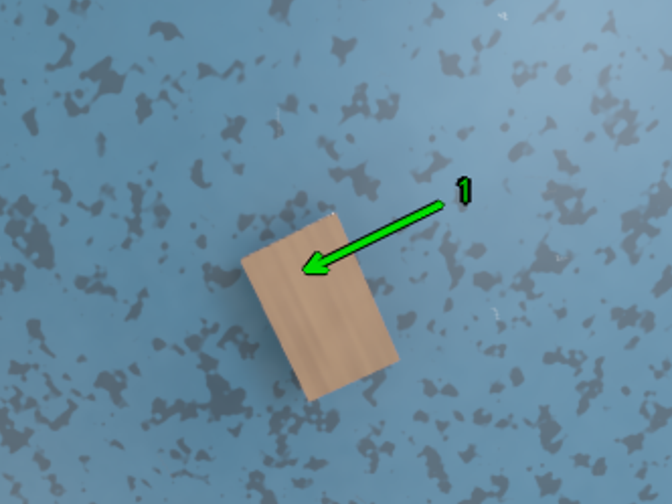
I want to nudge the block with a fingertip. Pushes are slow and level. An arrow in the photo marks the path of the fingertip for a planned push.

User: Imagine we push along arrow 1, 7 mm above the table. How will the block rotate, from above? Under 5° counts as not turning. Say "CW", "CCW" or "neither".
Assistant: CCW

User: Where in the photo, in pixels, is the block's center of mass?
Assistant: (319, 307)

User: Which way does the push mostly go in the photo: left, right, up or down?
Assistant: left

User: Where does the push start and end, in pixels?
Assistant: From (439, 204) to (307, 269)
